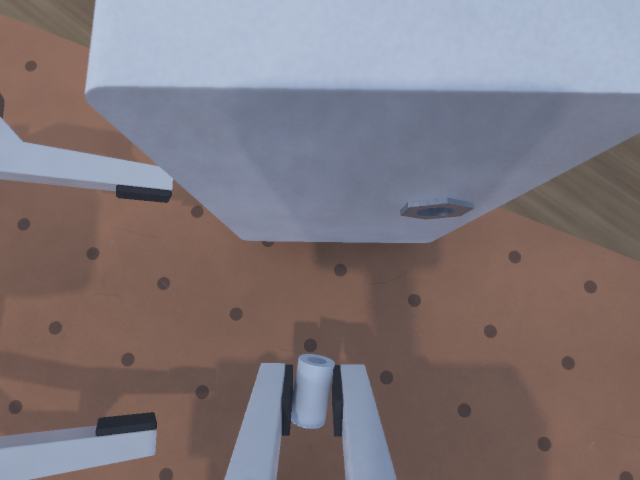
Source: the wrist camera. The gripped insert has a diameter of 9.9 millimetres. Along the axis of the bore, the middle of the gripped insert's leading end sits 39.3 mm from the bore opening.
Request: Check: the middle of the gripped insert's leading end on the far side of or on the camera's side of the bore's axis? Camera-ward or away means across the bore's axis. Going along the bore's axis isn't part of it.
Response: far side
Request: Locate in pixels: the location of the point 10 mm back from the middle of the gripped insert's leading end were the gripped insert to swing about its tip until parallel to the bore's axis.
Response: [316, 398]
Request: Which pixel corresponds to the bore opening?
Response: [435, 212]
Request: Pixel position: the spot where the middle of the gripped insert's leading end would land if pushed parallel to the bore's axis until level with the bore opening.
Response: [318, 219]
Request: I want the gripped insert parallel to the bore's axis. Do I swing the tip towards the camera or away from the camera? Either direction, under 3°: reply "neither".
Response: away
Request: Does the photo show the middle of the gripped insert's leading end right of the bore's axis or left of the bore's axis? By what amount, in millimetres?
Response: 31.9 mm left
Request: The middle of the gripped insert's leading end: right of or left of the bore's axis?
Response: left
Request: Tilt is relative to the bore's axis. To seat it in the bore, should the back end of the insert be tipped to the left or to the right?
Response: right
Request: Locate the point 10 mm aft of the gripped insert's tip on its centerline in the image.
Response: [310, 396]
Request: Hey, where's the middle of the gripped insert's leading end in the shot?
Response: [316, 360]
